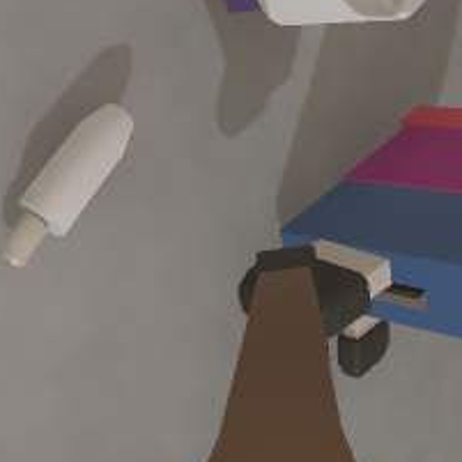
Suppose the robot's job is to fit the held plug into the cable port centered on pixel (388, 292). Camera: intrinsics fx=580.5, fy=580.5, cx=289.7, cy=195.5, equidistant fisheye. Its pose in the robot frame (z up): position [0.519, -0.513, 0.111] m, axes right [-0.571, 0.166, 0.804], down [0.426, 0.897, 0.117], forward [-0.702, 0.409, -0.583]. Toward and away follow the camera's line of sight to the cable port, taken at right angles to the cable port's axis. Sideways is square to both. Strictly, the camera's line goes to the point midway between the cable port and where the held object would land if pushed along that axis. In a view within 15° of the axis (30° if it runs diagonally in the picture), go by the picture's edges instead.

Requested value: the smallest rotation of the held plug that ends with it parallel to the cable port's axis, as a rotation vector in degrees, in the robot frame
[0, -11, 3]
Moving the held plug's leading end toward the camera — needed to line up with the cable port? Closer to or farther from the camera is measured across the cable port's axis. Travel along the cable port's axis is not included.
no
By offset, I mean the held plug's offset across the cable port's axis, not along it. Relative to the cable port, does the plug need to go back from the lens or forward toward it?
Back from the lens, 14.8 mm.
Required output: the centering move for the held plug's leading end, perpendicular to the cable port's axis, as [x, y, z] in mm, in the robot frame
[0.0, 19.2, 0.3]
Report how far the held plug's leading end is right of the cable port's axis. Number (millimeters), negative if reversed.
-12.3
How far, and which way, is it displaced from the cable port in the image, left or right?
12.3 mm left
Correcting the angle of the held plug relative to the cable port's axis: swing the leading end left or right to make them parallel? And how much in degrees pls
left, 11°
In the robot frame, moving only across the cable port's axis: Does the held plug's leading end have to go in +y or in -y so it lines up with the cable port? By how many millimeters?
+y, 19.2 mm
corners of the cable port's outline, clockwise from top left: (351, 273), (425, 289), (426, 310), (353, 294)
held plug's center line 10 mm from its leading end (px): (327, 277)
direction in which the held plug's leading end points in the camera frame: [0.73, -0.34, 0.59]
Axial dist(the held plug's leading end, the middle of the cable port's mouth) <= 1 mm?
no
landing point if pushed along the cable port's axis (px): (381, 233)
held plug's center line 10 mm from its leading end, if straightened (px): (334, 281)
